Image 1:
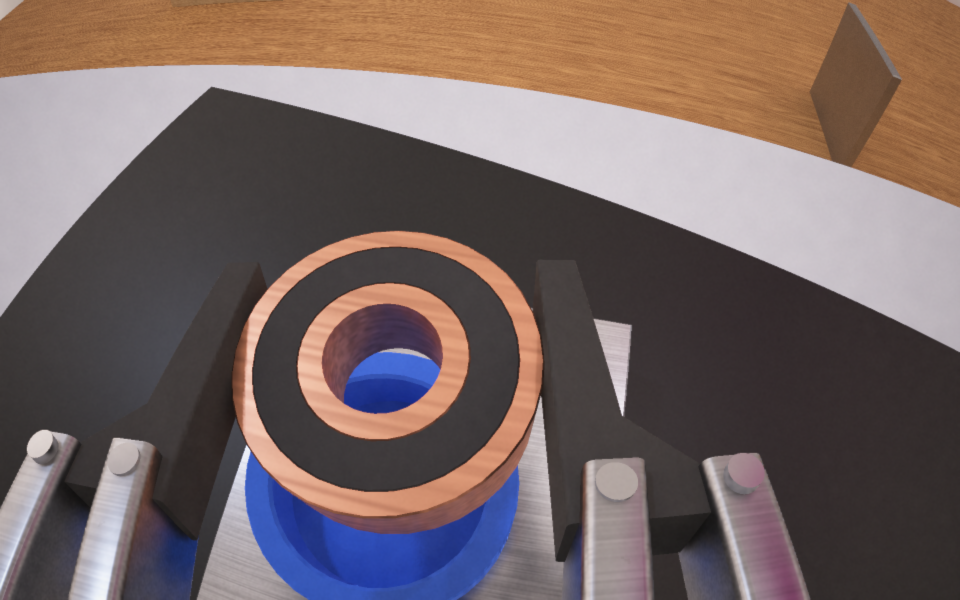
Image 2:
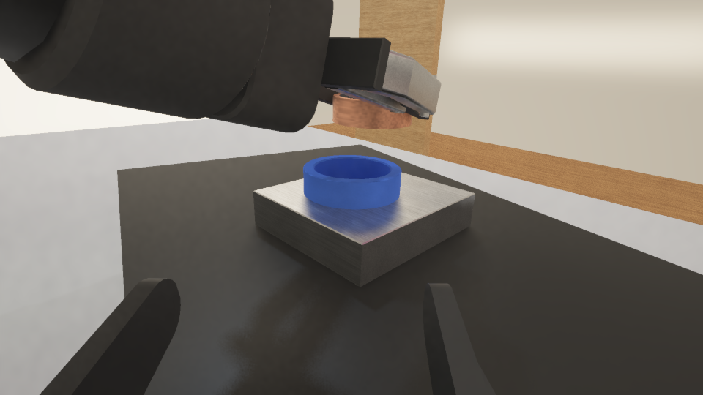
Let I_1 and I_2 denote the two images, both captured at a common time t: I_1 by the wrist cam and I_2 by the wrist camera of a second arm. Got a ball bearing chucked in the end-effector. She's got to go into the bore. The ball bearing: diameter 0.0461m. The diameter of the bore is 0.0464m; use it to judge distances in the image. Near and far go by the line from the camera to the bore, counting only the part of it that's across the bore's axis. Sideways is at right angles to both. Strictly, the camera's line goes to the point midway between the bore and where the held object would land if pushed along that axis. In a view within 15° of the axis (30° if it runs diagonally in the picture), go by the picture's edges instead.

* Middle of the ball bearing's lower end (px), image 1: (395, 395)
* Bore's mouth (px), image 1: (375, 477)
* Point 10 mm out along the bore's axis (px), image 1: (366, 464)
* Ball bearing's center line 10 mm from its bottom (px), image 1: (386, 369)
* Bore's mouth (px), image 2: (352, 167)
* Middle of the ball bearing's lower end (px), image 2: (371, 121)
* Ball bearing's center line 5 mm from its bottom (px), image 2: (372, 113)
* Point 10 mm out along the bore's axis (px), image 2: (353, 150)
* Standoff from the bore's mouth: 27 mm
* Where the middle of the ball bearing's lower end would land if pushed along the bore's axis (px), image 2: (369, 166)
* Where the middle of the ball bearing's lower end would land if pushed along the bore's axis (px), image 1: (414, 444)
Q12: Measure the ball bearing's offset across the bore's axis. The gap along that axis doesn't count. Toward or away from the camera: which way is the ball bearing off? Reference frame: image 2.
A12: Away from the camera
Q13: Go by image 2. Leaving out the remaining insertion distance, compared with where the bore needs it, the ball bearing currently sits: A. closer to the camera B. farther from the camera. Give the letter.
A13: B
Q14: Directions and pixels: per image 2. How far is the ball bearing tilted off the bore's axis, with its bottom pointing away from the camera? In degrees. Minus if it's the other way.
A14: 0
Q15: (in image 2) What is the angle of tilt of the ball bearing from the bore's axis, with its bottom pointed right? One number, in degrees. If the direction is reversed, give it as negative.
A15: 0
